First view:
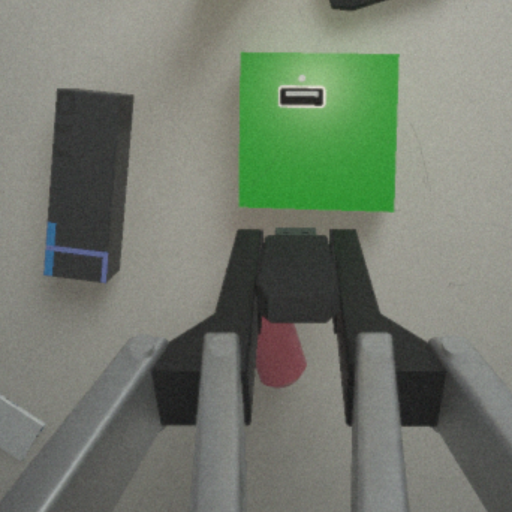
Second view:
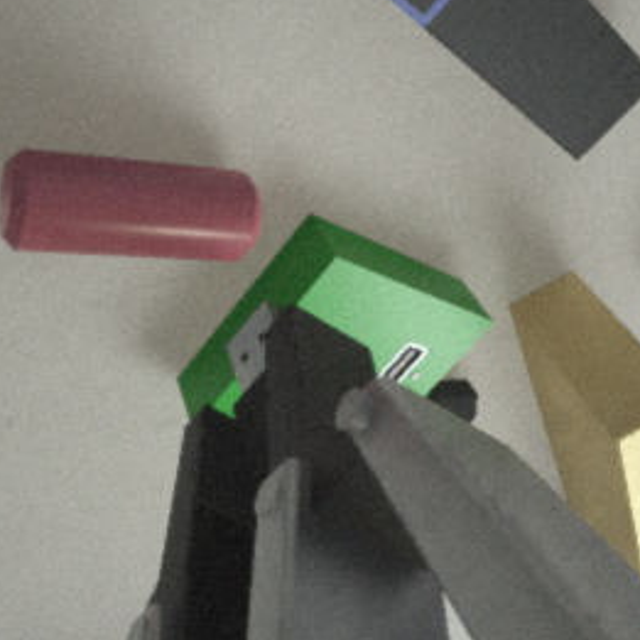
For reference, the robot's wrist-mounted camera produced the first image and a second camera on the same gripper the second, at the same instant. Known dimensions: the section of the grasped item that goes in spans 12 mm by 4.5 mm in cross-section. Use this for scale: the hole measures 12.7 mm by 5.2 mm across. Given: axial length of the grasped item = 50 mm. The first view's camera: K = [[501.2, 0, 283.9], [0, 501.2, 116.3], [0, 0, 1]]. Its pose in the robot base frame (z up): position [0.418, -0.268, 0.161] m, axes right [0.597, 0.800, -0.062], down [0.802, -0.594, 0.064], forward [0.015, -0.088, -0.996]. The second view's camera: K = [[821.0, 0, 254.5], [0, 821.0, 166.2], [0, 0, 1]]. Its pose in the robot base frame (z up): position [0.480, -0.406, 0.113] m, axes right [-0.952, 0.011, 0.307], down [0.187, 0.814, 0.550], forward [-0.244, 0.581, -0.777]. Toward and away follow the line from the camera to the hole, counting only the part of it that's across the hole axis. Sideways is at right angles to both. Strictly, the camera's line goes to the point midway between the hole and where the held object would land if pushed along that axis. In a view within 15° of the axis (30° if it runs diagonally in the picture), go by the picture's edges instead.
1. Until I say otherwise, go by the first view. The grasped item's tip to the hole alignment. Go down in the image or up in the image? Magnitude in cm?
4.1 cm up
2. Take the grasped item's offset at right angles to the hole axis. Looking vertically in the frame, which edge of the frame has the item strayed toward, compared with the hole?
The bottom edge
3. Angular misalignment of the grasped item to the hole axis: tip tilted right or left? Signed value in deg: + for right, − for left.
-3.0
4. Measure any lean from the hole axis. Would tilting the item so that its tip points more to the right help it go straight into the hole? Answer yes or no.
yes
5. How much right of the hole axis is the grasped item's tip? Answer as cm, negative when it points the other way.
-0.2
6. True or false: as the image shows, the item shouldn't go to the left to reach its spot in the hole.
True
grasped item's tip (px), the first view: [295, 234]
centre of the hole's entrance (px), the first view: [301, 96]
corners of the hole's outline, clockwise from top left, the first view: [280, 87], [323, 88], [323, 106], [280, 105]
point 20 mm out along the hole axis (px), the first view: [299, 98]
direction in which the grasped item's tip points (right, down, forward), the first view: [0.01, -0.06, 1.00]
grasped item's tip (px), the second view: [254, 325]
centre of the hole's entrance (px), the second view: [397, 369]
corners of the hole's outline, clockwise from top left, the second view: [408, 345], [425, 350], [387, 392], [370, 387]
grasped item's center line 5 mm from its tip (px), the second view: [262, 347]
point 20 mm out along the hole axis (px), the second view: [444, 448]
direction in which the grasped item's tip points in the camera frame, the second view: [-0.28, -0.59, 0.76]
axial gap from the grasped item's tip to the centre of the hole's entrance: 0.2 cm
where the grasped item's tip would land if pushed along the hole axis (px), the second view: [250, 316]
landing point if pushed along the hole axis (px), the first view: [295, 232]
